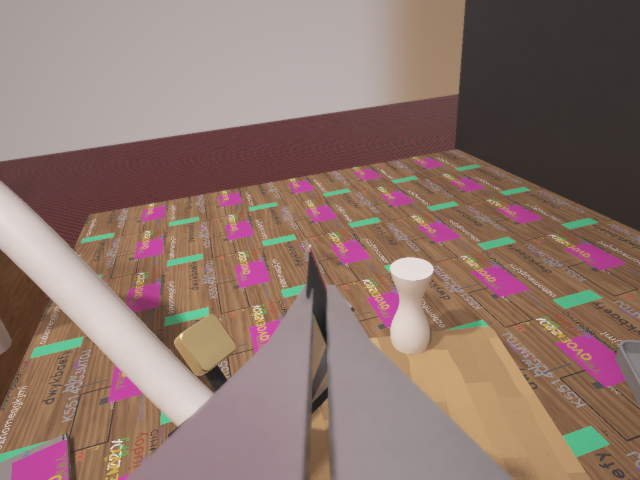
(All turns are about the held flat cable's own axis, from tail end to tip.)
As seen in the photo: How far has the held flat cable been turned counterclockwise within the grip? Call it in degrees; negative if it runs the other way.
+20
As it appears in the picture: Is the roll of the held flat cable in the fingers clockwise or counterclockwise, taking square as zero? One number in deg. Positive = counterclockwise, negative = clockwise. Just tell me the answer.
+20
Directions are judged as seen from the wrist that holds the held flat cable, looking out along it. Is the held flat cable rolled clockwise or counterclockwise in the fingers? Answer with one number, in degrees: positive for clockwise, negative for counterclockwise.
-20
